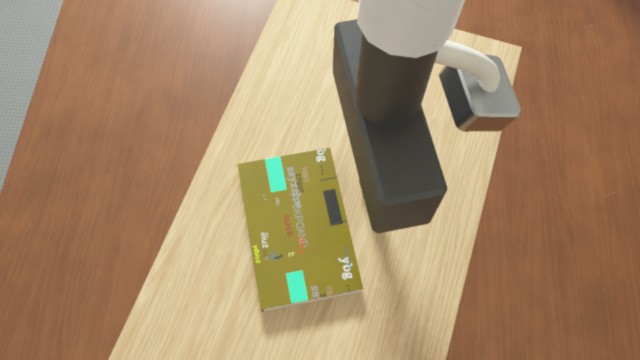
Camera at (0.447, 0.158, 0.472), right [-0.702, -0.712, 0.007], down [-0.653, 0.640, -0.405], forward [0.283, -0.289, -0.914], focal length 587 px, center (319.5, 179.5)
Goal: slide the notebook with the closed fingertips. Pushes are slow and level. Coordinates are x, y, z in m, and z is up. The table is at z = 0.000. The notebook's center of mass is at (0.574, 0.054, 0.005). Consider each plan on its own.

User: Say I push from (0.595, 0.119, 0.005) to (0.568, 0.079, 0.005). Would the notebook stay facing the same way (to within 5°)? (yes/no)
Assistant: no

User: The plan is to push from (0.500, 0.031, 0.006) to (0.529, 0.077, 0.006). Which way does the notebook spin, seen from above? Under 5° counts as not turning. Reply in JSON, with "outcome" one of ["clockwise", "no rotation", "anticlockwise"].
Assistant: {"outcome": "clockwise"}

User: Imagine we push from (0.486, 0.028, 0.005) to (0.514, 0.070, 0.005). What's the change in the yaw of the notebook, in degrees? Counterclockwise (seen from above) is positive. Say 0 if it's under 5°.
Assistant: -16

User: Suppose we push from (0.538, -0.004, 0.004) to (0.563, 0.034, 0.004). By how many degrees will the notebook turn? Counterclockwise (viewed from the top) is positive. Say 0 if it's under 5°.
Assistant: 0

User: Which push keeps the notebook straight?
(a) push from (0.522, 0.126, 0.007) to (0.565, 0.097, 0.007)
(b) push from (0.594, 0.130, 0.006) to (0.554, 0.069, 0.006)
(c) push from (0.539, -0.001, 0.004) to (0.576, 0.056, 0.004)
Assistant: (c)

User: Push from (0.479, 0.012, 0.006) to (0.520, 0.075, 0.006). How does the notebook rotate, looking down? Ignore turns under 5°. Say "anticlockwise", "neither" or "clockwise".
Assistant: clockwise

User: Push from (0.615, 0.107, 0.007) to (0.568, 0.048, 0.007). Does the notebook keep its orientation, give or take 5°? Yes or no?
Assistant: Yes

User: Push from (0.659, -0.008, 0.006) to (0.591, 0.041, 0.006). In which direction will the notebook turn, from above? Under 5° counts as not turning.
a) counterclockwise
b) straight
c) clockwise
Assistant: b

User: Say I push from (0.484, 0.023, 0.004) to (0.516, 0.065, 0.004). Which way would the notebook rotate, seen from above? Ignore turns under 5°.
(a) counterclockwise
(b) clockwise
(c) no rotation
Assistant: b

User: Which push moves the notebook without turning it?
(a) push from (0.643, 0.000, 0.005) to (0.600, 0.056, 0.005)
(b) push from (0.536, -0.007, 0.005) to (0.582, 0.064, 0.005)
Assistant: (b)
